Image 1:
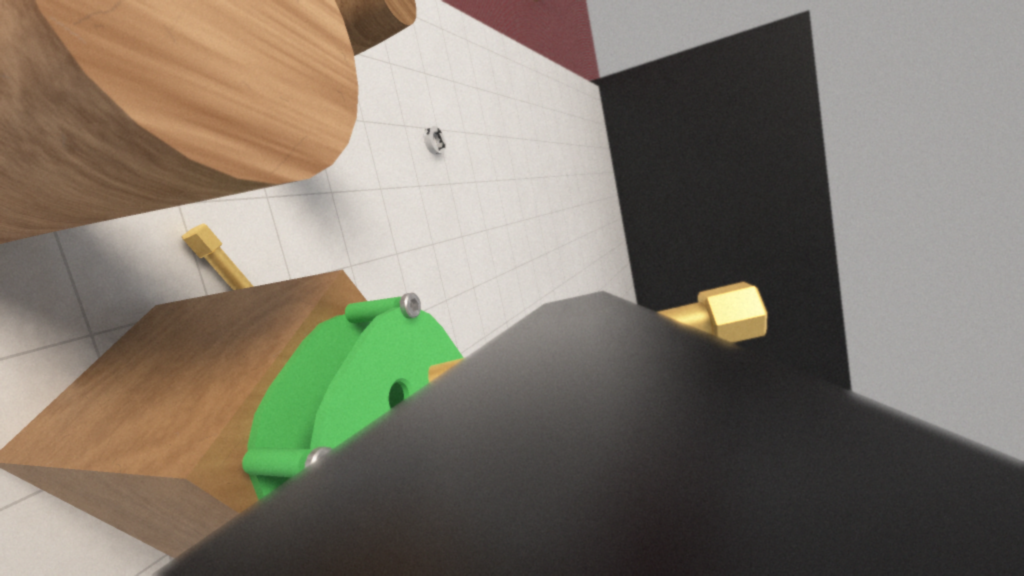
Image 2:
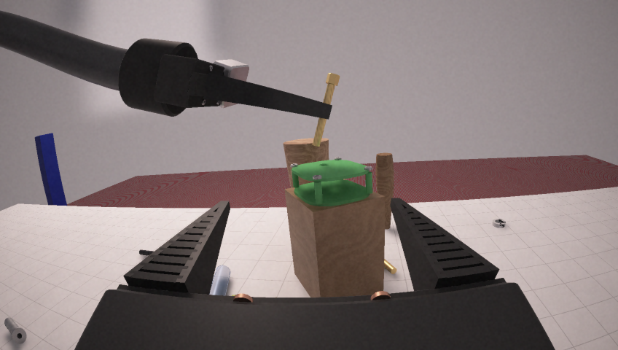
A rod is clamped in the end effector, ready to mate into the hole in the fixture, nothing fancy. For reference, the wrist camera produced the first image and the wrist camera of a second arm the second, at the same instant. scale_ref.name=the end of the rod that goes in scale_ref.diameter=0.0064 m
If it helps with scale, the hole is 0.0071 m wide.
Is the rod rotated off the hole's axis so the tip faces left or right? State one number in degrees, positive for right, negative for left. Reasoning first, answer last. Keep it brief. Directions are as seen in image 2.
Tip at (315,145)
50 mm back along its center line: (330,87)
If it were straight, that would be at (310,85)
The difference has a component of 19.7 px right
At about 1.22 px/mm, that's 19.7 / 1.22 = 16.1 mm
Its rear end leans asin(16.1 / 50) = 19° that way, so its tip points left
Final answer: -19

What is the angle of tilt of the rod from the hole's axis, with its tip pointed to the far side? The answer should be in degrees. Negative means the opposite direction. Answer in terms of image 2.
-1

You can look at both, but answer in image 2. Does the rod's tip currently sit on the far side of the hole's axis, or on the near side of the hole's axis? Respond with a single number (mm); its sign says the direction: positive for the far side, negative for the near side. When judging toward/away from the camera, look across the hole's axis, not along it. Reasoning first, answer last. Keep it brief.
Image 2: tip at (315,145), hole at (324,164)
Image 1: tip at (434,381), hole at (401,397)
Let g be the gap along the axis, d the offset away from image 2's camera, and s the offset to the right in image 2
s ≈ -5.6 mm
In image 2 it looks 16.3 mm out along the axis: 0.98 g + 0.2 d = 16.3
In image 1 it looks -2.9 mm across the axis (down is positive): -0.85 d - 0.52 s = -2.9
Solving: g = 15.2 mm, d = 6.8 mm
Final answer: +6.8

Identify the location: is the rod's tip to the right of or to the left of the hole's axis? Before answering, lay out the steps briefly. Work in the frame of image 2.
Tip at (315,145), hole at (324,164)
Gap along the axis ≈ 15.2 mm
Pushed straight in, it lands at (317,163)
Its miss has a component of 6.8 px left
Scale that way ≈ 1.2 px/mm
Offset = 6.8 / 1.2 = 5.7 mm
Final answer: Left
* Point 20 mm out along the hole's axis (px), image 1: (477,395)
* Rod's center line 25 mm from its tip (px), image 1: (558,353)
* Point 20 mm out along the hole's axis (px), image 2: (322,140)
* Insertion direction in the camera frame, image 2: [0.08, 0.97, 0.23]
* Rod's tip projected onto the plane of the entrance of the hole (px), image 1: (375,384)

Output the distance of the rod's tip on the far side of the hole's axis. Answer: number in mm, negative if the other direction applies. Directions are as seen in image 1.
-8.3

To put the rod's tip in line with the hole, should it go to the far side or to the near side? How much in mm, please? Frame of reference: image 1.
Far side, 8.3 mm
